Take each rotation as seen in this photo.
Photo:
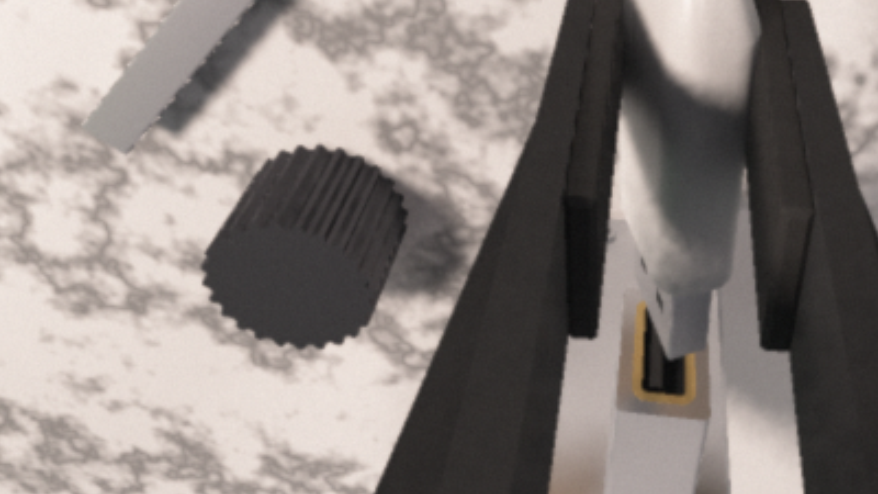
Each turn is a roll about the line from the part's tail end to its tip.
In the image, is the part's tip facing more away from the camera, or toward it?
away
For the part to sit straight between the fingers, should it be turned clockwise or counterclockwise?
clockwise
